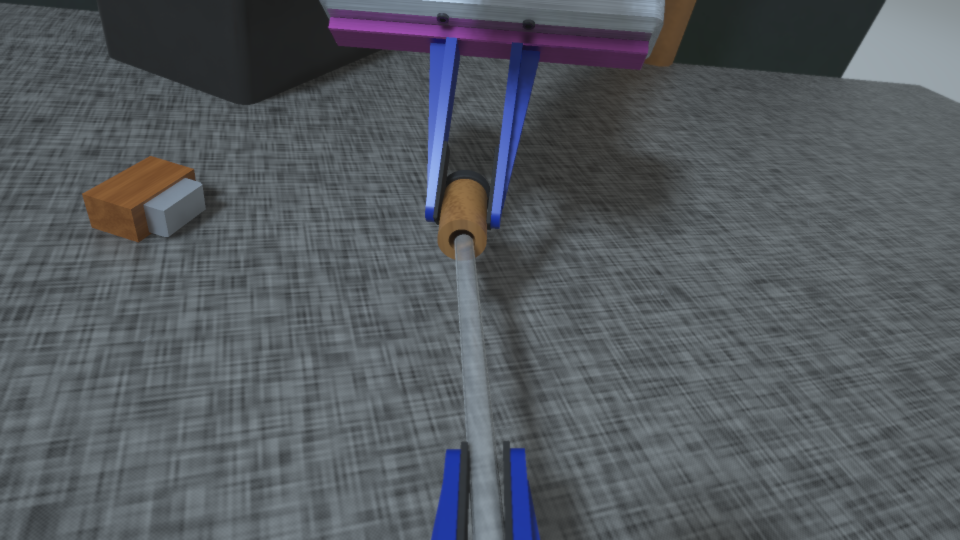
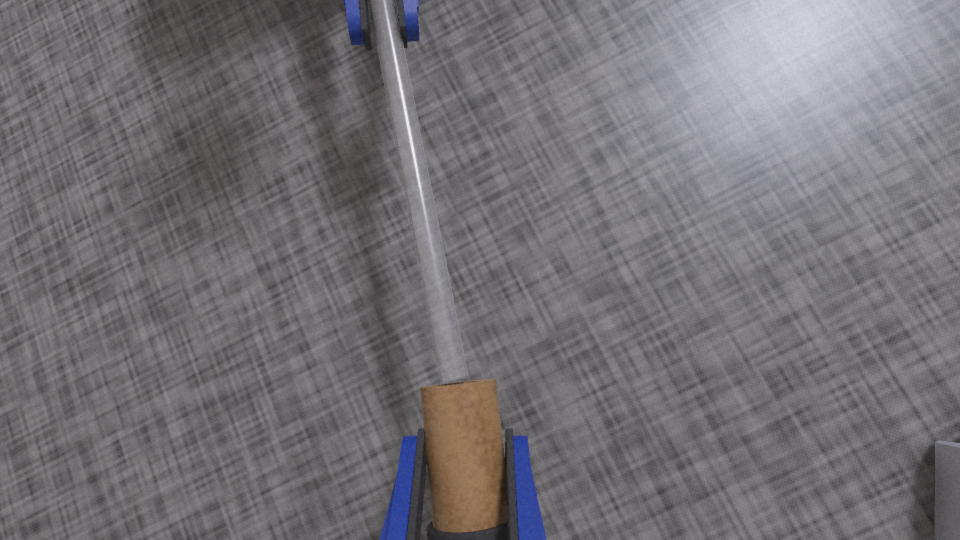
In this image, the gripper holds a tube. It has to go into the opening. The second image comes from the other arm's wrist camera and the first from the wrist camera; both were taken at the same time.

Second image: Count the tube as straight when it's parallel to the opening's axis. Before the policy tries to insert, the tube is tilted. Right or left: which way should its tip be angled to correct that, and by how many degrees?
Left, 5 degrees
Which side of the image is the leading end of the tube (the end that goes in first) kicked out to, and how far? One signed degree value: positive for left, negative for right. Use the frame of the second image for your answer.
-5°
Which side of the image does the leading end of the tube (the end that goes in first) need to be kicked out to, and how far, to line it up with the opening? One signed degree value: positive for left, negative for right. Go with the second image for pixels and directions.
5°
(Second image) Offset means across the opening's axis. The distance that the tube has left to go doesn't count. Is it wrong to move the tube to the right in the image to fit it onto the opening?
No
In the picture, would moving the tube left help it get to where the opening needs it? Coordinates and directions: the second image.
No
